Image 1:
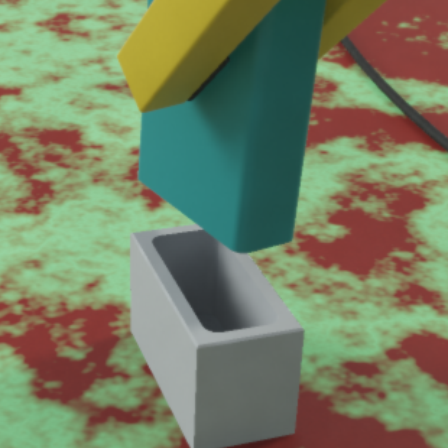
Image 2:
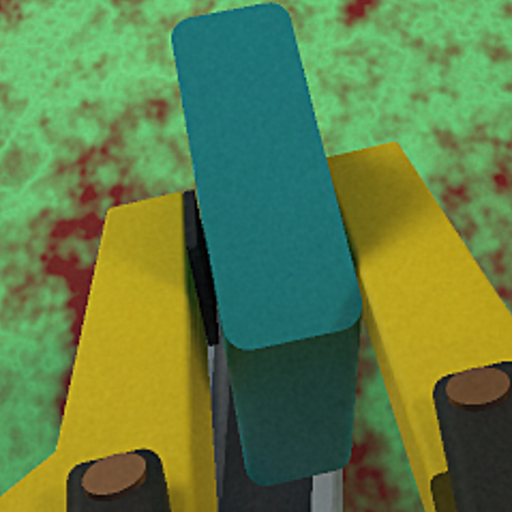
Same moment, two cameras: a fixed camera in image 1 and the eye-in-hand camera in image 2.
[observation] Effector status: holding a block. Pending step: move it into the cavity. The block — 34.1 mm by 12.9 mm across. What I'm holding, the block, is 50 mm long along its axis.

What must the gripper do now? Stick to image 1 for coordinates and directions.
Tilt the block's back end 3 degrees left, pivoting on its lower end. Twist it 15 degrees clockwise, as seen from its back end. Move the block 6.5 mm towards the camera. Then guide it straight in.
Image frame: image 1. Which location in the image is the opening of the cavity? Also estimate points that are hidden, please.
(211,277)
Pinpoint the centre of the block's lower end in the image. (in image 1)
(212,206)
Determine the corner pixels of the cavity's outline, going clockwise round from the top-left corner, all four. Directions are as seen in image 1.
(148,236), (215,227), (283,322), (207,334)
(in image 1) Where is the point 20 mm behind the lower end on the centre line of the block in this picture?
(222,102)
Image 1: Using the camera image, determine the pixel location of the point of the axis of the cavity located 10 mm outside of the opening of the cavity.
(213,228)
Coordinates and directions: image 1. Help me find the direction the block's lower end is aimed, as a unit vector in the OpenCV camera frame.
[-0.08, 0.84, 0.54]
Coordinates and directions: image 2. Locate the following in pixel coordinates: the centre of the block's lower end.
(272,329)
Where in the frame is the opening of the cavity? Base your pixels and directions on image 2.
(262,407)
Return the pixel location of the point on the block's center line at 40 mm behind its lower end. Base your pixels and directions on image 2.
(262,200)
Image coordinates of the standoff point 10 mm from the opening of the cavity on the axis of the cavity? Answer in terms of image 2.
(255,383)
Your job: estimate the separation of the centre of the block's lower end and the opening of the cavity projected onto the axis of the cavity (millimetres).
10.9 mm
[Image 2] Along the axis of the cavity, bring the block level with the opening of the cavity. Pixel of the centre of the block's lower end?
(279,356)
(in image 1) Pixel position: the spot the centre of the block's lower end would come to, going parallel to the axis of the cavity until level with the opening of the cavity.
(210,258)
